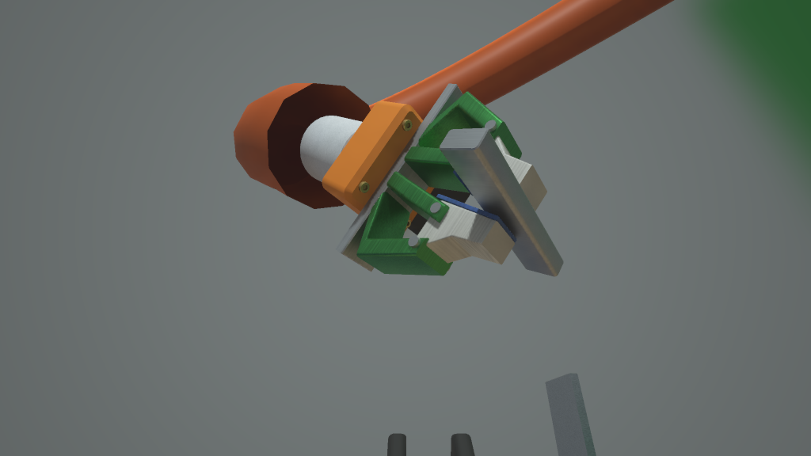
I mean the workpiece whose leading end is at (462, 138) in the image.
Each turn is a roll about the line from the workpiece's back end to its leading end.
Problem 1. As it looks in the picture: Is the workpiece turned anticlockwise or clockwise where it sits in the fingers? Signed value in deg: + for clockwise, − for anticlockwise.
-9
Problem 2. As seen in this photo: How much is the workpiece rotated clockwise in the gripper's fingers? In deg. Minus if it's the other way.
-9
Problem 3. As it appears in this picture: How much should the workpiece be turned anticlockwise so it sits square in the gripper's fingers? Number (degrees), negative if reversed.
-9
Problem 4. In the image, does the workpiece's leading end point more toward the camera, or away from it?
toward
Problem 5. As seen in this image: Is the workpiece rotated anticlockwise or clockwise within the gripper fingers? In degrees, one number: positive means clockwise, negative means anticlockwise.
-9
